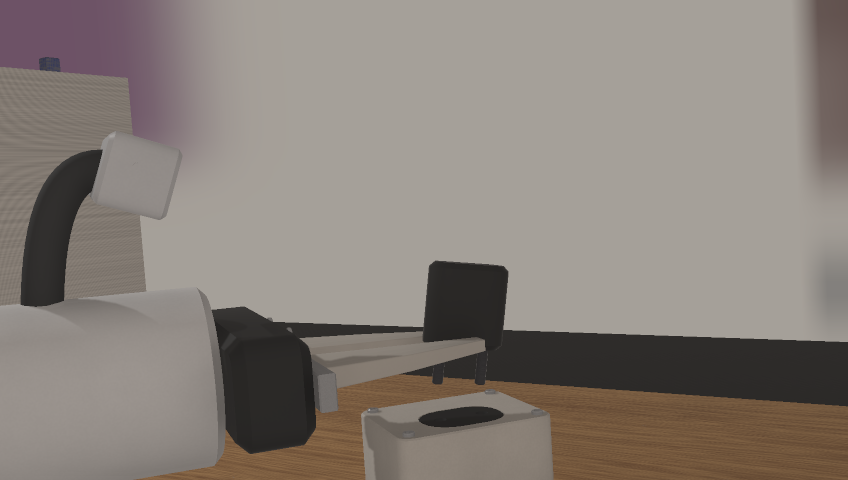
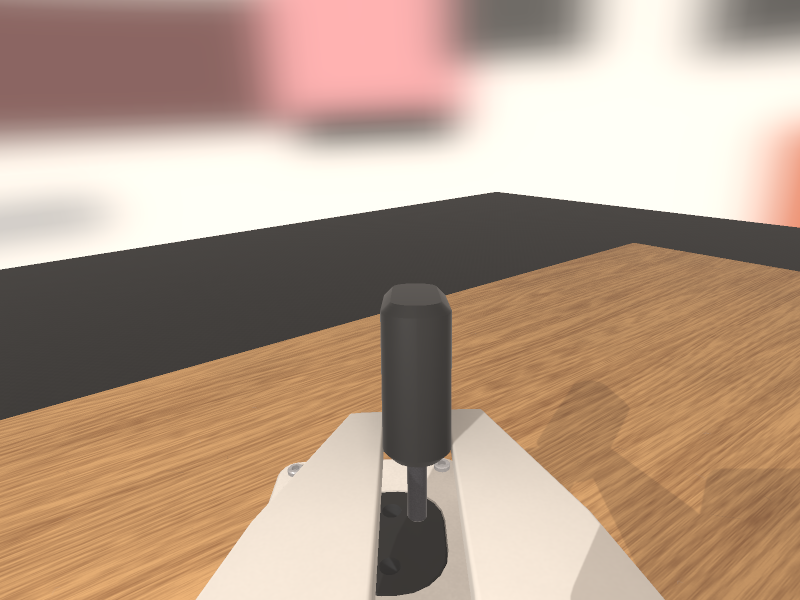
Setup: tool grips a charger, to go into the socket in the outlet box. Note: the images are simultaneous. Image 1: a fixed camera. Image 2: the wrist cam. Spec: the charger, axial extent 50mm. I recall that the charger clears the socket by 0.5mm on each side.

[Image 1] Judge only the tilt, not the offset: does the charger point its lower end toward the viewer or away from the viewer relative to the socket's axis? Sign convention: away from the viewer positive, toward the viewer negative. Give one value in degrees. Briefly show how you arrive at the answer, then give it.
If it were straight, the charger would be seen about 78° from end-on
It's seen about 79° from end-on
Its back end leans 79 - 78 = 1° away from the viewer, so its lower end points toward the viewer
Answer: -1
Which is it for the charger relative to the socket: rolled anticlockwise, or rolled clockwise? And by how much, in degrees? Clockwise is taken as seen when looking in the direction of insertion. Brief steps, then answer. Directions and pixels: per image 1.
Across its lower end, its midline runs from (432, 383) to (484, 384)
Matched to the socket, that would run from (432, 383) to (484, 384)
So it's rolled about 0°
Answer: 0 degrees
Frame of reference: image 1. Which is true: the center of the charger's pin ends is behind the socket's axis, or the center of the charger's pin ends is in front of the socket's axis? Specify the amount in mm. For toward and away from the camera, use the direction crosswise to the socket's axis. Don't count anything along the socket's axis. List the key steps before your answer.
Image 1: lower end at (458, 384), socket at (461, 416)
Image 2: lower end at (416, 494), socket at (390, 536)
Let g be the gap along the axis, d the offset away from image 1's camera, and s the offset to the right in image 1
s ≈ -0.2 mm
In image 1 it looks 13.0 mm out along the axis: 0.97 g + 0.25 d = 13.0
In image 2 it looks 6.8 mm across the axis (right is positive): -0.89 d + 0.45 s = 6.8
Solving: g = 15.4 mm, d = -7.7 mm
Answer: 7.7 mm in front
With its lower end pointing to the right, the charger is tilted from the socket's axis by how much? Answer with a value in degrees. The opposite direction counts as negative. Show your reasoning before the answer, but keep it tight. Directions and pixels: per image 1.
Lower end at (458, 384)
30 mm back along its center line: (465, 311)
If it were straight, that would be at (454, 311)
The difference has a component of 11.3 px to the right
At about 2.46 px/mm, that's 11.3 / 2.46 = 4.6 mm
Its back end leans asin(4.6 / 30) = 9° that way, so its lower end points to the left
Answer: -9
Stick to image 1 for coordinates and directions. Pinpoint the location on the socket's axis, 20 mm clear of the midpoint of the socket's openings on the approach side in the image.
(458, 369)
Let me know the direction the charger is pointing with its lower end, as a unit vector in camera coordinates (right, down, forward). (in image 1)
[-0.09, 1.00, 0.04]
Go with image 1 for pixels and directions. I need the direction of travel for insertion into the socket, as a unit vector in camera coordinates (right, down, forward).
[0.06, 1.00, 0.07]
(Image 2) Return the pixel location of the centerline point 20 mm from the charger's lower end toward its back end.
(416, 416)
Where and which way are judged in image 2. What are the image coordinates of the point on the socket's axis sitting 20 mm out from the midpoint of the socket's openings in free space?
(386, 471)
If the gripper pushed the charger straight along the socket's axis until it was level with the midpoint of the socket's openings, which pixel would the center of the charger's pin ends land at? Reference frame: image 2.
(418, 545)
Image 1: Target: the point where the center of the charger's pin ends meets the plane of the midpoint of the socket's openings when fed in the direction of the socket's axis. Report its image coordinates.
(461, 421)
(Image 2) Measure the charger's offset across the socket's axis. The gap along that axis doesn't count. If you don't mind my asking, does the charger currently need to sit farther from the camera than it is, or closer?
farther
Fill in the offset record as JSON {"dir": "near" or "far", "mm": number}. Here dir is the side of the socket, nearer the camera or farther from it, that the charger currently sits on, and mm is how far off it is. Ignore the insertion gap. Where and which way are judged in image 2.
{"dir": "near", "mm": 3.5}
